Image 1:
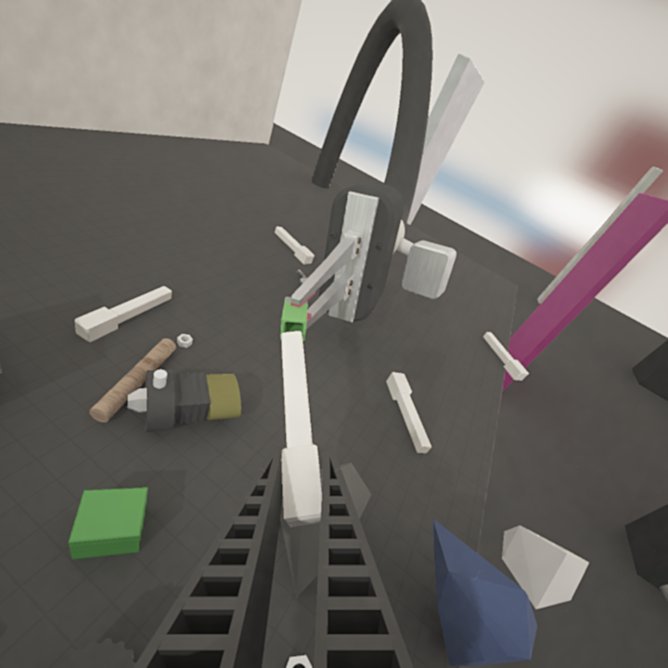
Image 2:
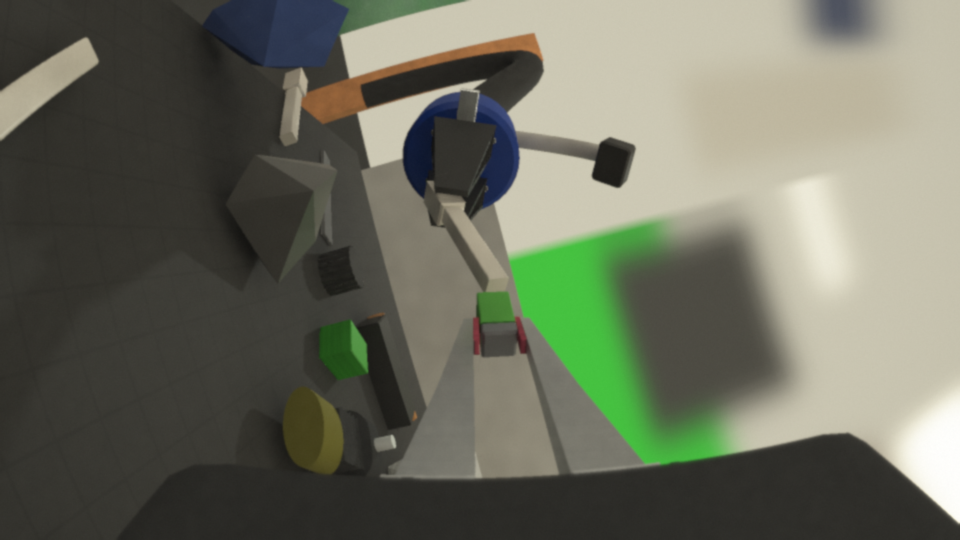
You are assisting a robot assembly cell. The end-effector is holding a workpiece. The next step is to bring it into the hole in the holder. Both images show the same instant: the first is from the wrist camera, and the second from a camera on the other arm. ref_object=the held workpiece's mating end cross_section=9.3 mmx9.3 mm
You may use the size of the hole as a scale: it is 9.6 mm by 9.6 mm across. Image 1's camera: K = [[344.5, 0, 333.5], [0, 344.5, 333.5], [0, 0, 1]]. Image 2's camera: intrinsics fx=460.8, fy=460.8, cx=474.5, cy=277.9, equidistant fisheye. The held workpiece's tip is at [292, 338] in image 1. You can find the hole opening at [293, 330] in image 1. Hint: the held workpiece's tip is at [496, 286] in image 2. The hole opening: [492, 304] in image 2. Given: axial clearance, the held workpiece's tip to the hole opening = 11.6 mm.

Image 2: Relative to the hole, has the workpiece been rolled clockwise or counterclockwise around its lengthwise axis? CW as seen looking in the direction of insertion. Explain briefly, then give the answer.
Across its tip, its midline runs from [486, 287] to [506, 285]
Matched to the hole, that would run from [486, 289] to [506, 284]
So it's rolled about 10° counterclockwise
Answer: Counterclockwise

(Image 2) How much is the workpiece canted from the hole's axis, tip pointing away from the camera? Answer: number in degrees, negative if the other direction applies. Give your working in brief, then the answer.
Tip at [496, 286]
50 mm back along its center line: [454, 219]
If it were straight, that would be at [484, 228]
The difference has a component of 17.0 px toward the camera
At about 1.77 px/mm, that's 17.0 / 1.77 = 9.6 mm
Its back end leans asin(9.6 / 50) = 11° that way, so its tip points away from the camera
Answer: 11

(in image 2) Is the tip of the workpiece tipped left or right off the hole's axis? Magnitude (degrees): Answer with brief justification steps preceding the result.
Tip at [496, 286]
50 mm back along its center line: [454, 219]
If it were straight, that would be at [484, 228]
The difference has a component of 27.4 px left
At about 2.02 px/mm, that's 27.4 / 2.02 = 13.6 mm
Its back end leans asin(13.6 / 50) = 16° that way, so its tip points right
Answer: 16° right
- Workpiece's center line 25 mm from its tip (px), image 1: [295, 384]
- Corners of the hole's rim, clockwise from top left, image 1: [284, 321], [303, 323], [302, 338], [283, 337]
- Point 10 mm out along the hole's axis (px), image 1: [292, 341]
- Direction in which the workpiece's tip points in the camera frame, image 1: [-0.13, -0.80, 0.59]
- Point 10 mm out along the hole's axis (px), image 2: [489, 289]
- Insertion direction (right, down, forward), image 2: [0.08, 0.57, -0.82]
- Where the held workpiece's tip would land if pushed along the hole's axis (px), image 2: [500, 304]
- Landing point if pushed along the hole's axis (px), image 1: [293, 324]

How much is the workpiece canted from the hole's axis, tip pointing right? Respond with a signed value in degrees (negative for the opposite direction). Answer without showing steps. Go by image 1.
-8

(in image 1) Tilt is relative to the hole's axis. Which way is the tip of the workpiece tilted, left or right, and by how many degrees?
Left, 8 degrees
